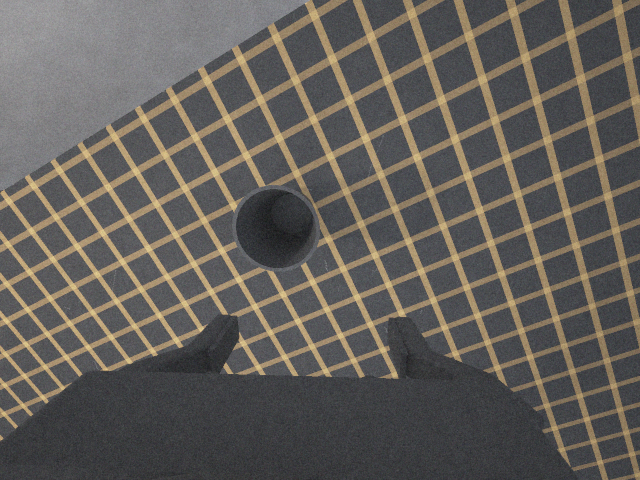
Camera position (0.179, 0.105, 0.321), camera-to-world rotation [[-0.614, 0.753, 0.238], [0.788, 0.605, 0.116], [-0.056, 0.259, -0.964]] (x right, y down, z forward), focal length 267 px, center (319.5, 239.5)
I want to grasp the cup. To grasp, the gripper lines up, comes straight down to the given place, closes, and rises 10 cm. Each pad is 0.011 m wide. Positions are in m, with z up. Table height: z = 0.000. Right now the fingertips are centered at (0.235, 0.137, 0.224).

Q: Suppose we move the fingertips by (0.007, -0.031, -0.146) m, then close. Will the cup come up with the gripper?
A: Yes.

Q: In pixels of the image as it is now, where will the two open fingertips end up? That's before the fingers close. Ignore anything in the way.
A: (262, 224) and (327, 223)

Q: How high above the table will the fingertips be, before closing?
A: 0.078 m

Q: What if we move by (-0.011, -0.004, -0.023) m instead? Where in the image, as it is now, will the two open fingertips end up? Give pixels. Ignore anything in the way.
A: (261, 280) and (388, 280)

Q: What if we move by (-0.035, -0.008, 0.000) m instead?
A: (270, 254) and (434, 254)

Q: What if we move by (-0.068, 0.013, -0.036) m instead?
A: (360, 207) and (488, 206)

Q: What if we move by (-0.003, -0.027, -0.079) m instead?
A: (249, 235) and (338, 235)
